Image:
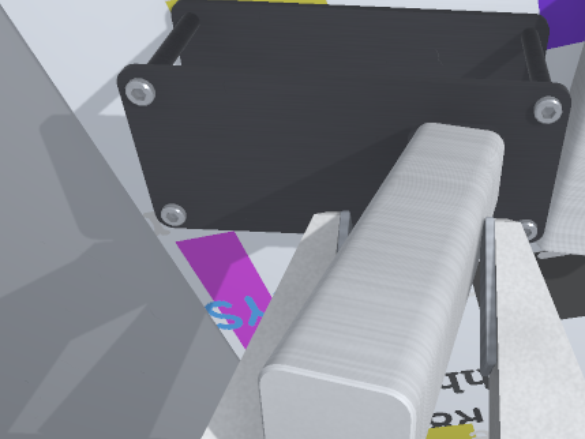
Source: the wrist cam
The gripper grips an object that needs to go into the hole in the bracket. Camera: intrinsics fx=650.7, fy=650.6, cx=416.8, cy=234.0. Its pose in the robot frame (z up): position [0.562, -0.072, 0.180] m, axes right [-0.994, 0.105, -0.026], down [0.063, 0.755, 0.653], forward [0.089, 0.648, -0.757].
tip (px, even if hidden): (457, 166)
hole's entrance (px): (454, 164)
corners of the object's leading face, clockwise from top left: (418, 121), (504, 134), (494, 210), (414, 197)
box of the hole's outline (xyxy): [405, 121, 507, 203]
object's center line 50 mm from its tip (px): (404, 283)
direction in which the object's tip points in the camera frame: [0.24, -0.50, 0.83]

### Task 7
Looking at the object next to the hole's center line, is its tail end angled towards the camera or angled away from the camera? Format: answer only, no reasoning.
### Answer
towards

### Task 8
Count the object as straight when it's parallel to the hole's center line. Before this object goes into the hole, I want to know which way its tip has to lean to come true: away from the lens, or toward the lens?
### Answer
Toward the lens

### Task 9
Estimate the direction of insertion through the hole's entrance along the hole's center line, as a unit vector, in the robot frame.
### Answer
[0.00, 0.00, -1.00]

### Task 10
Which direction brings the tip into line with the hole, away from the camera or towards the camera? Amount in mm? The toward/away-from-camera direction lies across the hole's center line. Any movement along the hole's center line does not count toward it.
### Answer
away, 4 mm

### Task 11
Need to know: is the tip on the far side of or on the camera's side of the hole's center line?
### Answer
camera's side

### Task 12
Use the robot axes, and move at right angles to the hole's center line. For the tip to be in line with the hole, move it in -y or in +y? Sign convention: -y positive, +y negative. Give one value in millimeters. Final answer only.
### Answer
-4

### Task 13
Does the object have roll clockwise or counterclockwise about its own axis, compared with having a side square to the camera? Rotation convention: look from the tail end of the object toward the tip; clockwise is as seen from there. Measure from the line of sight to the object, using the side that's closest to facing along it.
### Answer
counterclockwise

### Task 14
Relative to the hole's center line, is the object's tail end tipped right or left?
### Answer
left

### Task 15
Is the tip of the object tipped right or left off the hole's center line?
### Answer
right

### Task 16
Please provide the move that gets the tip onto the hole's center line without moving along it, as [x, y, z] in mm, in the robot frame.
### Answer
[0.9, 3.9, 0.0]

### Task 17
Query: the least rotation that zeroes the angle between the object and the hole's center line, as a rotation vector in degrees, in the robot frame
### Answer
[-11, -11, 0]
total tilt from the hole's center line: 16 deg
